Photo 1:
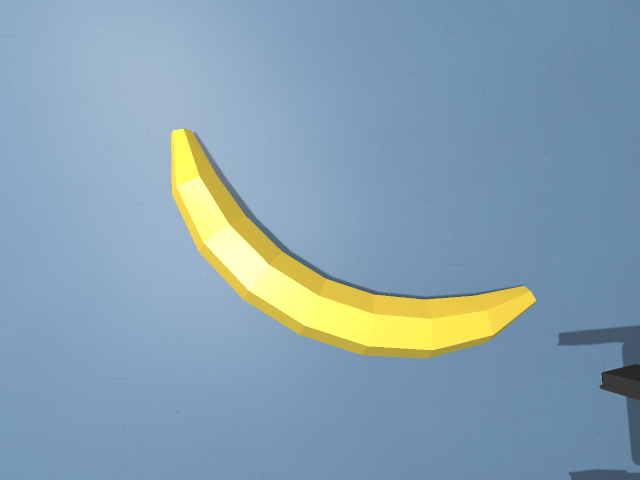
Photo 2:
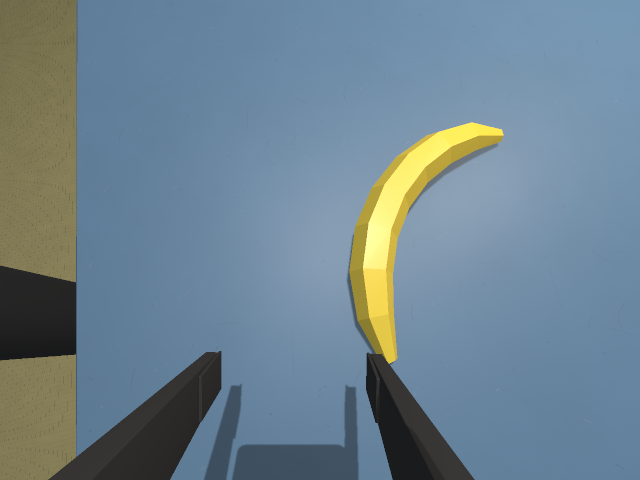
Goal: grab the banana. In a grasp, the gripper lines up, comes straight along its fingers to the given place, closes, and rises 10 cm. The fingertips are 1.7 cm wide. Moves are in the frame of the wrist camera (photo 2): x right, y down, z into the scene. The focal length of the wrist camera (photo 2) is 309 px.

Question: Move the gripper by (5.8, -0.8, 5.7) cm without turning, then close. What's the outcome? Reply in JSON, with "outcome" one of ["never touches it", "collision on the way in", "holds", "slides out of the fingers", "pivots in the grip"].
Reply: {"outcome": "slides out of the fingers"}

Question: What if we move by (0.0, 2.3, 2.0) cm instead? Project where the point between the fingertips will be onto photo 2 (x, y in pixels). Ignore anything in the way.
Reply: (297, 399)

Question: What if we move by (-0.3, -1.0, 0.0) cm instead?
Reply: (287, 347)
